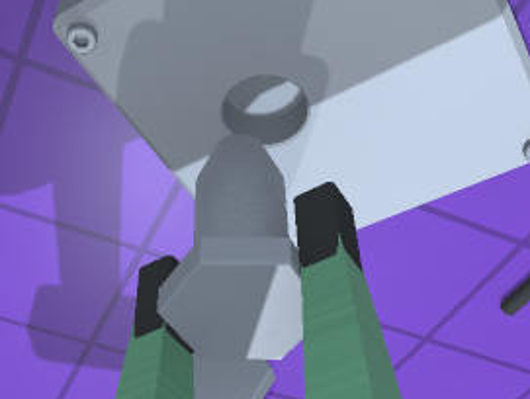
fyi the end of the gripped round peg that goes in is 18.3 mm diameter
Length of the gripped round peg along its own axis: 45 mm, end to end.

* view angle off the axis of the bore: 37°

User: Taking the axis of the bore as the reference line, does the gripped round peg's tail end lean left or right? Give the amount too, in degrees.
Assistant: right, 1°

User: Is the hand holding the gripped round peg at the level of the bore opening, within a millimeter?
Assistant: no

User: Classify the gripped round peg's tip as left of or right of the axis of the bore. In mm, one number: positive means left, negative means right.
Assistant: 5.7

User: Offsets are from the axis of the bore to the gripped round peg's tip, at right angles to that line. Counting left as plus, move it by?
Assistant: -5.7 mm
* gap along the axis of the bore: 10.4 mm
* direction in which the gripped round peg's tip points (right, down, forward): [0.00, -0.72, 0.69]
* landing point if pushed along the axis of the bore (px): (239, 123)
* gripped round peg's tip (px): (239, 154)

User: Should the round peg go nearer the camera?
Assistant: Yes
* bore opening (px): (265, 113)
